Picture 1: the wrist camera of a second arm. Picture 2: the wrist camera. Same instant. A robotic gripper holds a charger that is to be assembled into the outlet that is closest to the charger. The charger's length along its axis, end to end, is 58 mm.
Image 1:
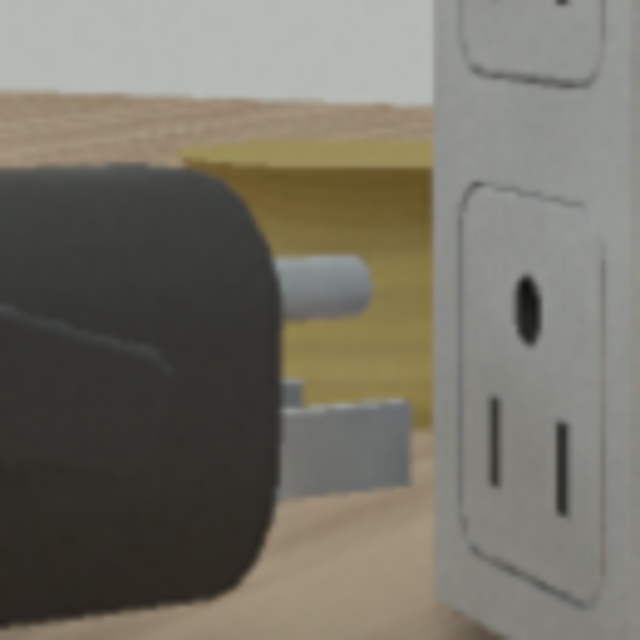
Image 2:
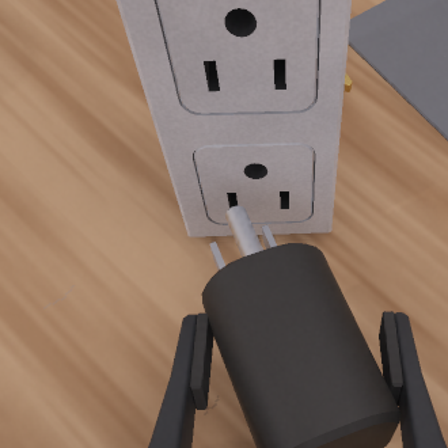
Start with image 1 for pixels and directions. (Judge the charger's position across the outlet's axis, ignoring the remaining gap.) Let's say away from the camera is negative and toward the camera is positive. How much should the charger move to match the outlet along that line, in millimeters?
+4.3 mm
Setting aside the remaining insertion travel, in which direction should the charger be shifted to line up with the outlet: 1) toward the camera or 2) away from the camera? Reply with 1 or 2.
1
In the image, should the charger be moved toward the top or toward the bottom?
Bottom
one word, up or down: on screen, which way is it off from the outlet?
up
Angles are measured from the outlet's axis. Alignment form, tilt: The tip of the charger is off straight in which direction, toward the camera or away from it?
The tip is off straight by 19° away from the camera.
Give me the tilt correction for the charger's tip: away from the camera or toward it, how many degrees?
Toward the camera, 19°
